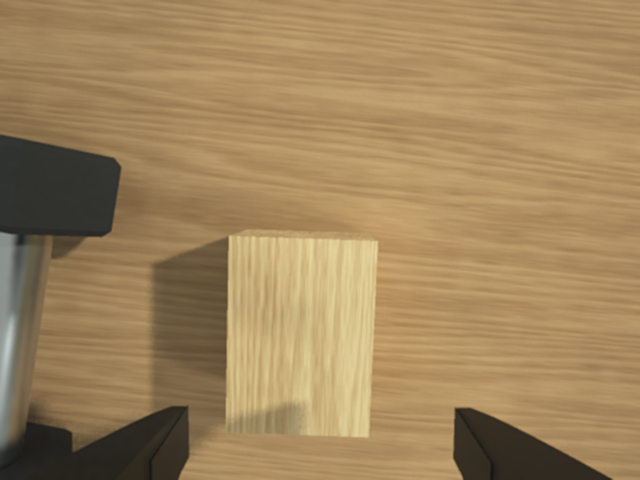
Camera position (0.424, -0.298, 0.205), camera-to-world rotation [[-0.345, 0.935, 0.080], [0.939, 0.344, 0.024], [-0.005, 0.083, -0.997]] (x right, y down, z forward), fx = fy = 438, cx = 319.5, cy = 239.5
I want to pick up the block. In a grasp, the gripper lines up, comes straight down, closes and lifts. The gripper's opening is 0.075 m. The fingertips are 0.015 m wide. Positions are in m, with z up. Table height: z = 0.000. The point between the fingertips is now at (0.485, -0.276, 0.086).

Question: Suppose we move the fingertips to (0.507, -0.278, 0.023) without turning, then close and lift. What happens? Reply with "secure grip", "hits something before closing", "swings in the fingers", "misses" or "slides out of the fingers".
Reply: secure grip
